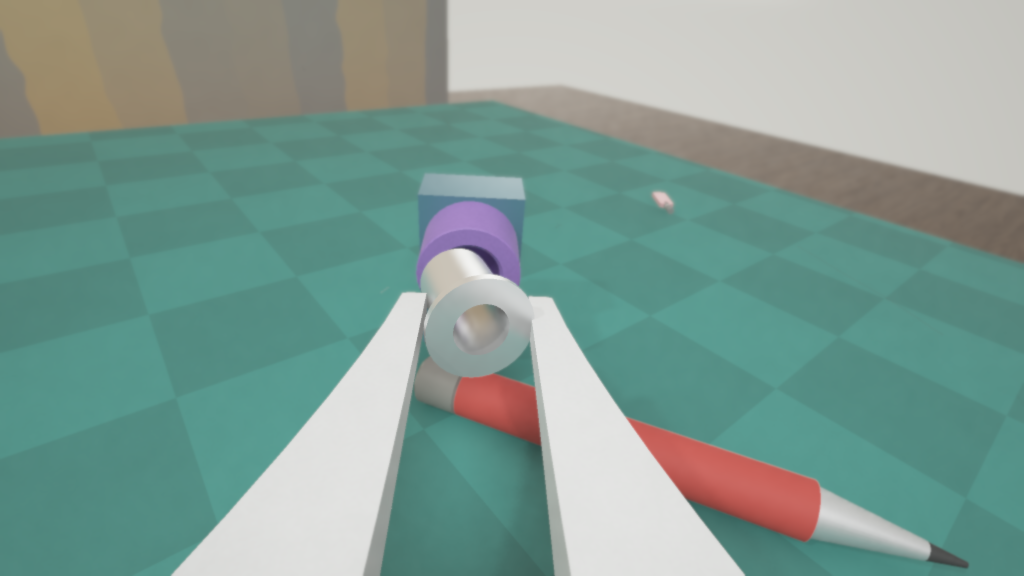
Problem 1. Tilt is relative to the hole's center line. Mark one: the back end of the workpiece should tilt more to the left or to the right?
left
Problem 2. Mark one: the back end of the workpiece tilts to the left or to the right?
right
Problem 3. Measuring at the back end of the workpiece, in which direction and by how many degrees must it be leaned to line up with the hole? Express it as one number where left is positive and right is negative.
+16°
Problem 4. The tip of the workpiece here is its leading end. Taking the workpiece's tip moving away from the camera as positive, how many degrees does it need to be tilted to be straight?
-6°
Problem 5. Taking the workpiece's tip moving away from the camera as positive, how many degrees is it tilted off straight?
6°
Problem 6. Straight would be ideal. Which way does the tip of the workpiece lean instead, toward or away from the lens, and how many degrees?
Away from the lens, 6°
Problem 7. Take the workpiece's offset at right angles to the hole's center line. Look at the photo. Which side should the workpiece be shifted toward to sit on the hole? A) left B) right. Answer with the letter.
B
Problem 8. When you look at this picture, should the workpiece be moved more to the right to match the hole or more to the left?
right
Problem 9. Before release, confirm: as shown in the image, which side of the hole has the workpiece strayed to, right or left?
Left
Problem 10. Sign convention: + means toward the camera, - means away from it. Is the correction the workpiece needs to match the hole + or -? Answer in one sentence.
The correction is -.
